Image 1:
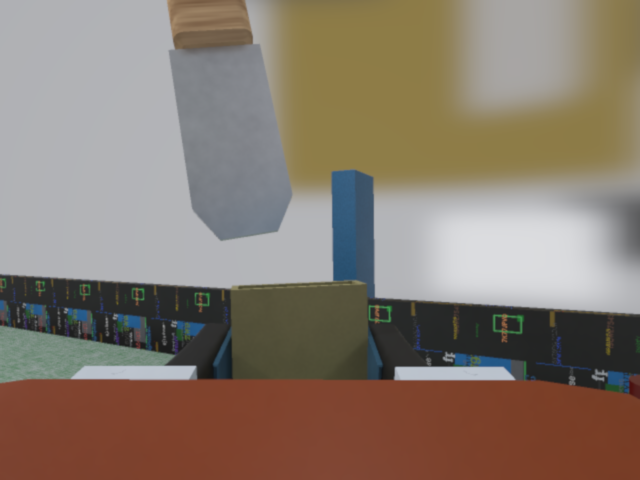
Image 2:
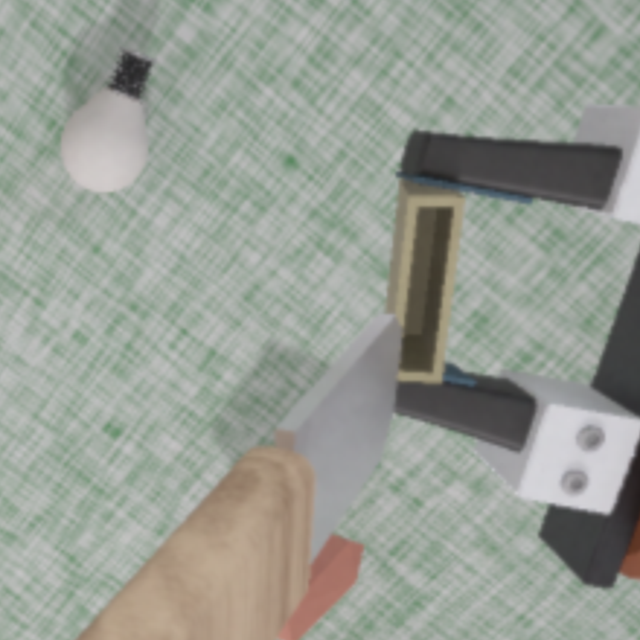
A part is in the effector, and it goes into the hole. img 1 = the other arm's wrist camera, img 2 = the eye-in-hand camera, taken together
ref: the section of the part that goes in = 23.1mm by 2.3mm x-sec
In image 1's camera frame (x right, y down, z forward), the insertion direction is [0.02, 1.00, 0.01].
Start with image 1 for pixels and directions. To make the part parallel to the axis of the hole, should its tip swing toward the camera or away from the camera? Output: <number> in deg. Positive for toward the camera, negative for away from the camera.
-16
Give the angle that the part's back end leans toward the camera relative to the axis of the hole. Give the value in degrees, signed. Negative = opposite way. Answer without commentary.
-16
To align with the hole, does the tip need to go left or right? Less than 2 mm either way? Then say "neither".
right
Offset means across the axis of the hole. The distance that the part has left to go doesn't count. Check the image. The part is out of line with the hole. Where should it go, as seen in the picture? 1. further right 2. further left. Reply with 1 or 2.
1
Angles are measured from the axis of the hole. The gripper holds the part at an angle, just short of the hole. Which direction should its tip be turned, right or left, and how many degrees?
Left, 9 degrees
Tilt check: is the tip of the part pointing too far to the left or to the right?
right
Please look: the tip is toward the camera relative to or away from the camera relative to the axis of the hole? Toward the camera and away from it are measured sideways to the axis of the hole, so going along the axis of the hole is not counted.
away
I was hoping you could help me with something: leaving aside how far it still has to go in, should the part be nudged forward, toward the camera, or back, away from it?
forward
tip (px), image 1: (249, 235)
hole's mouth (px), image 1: (298, 284)
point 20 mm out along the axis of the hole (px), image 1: (296, 194)
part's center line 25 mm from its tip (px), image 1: (231, 138)
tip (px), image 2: (394, 370)
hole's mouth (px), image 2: (425, 291)
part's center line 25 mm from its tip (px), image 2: (346, 433)
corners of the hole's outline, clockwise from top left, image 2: (417, 205), (454, 207), (433, 373), (398, 371)
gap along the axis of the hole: 11.2 mm
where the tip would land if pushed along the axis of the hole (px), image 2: (391, 354)
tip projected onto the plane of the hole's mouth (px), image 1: (250, 284)
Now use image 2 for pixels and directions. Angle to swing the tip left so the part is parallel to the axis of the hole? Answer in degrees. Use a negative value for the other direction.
16
